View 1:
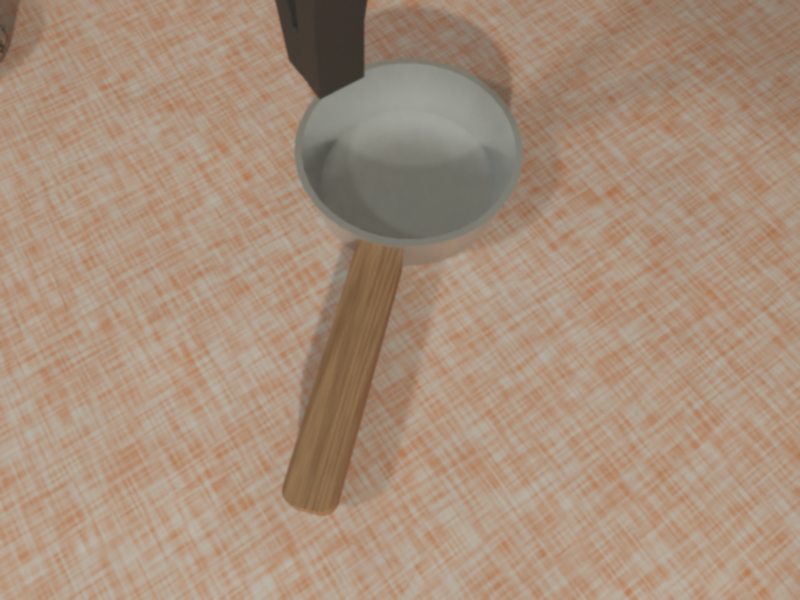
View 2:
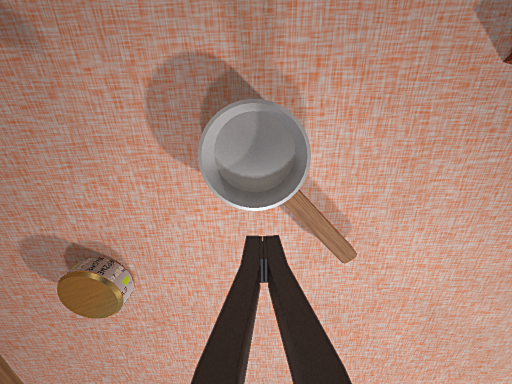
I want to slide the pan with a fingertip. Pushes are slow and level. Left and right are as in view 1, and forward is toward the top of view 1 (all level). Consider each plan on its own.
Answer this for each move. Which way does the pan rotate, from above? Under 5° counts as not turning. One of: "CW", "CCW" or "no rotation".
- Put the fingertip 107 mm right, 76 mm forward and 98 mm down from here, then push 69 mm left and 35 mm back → CCW
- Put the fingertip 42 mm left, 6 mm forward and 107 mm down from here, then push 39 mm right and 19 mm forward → CW
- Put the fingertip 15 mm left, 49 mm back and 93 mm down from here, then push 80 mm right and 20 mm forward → CCW
